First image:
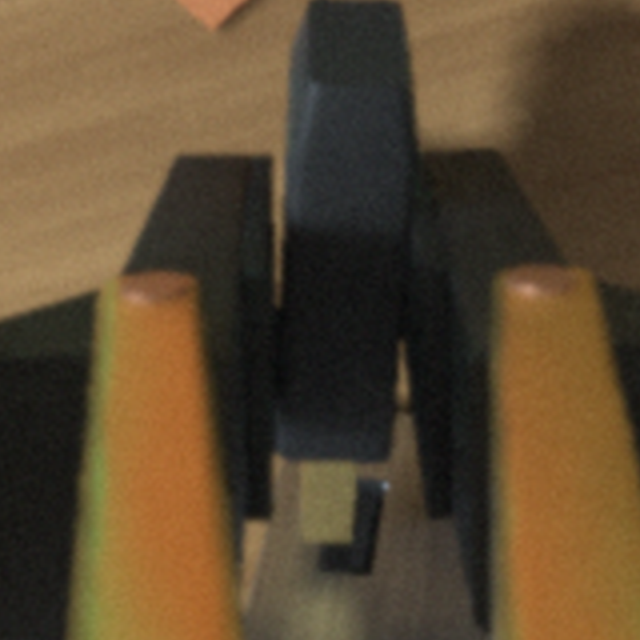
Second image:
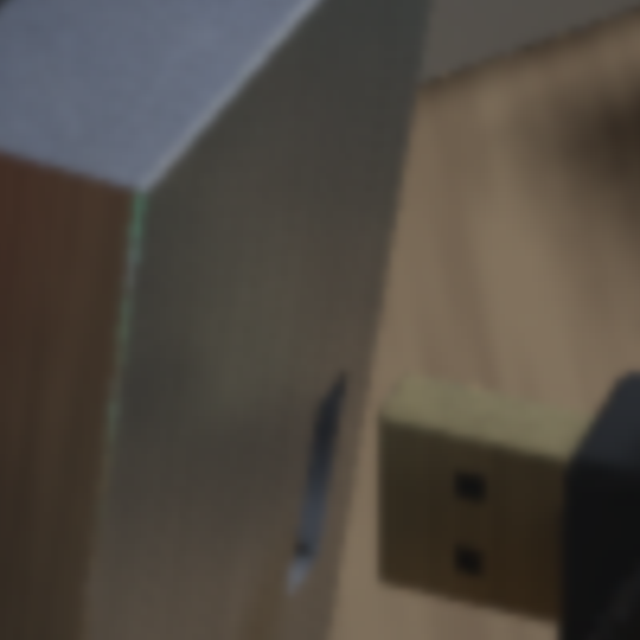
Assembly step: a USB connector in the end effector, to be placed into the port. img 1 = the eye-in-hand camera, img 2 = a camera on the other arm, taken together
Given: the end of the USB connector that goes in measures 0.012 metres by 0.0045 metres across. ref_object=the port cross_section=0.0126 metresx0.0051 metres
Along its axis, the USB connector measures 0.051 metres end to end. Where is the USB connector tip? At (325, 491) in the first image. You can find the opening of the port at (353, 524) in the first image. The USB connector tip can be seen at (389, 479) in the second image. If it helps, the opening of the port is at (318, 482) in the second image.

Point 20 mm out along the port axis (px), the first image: (360, 353)
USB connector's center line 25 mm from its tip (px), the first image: (339, 289)
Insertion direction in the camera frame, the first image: [-0.02, 0.90, 0.44]
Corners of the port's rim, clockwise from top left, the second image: (348, 365), (318, 555), (288, 597), (317, 405)
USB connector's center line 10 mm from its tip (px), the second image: (556, 517)
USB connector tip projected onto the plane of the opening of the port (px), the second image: (334, 462)
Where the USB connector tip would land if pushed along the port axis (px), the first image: (324, 519)

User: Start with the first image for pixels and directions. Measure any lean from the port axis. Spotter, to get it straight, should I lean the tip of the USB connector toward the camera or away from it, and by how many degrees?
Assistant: Toward the camera, 5°

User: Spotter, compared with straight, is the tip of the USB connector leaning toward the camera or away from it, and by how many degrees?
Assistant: Away from the camera, 5°

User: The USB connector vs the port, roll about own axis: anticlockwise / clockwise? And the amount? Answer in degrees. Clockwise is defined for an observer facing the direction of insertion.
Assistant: 9° anticlockwise

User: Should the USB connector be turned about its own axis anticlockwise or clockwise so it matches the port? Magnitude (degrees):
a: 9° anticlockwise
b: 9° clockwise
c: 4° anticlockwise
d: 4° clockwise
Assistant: b
